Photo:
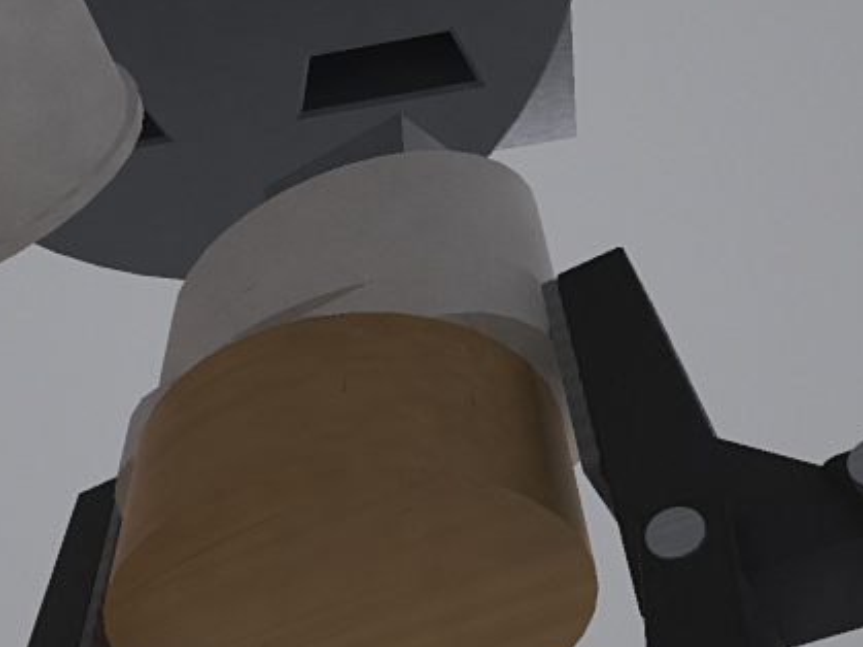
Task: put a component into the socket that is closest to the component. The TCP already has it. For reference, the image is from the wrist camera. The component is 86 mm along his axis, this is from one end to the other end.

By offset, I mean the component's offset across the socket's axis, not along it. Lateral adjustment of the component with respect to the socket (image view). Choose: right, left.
Right

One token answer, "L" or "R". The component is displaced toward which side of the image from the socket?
L

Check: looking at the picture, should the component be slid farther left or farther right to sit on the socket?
Farther right

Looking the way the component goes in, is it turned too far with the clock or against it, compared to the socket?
Against it

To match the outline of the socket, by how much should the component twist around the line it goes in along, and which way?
Clockwise, 21°.

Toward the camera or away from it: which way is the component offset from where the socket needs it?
Away

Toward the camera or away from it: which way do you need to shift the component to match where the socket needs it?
Toward
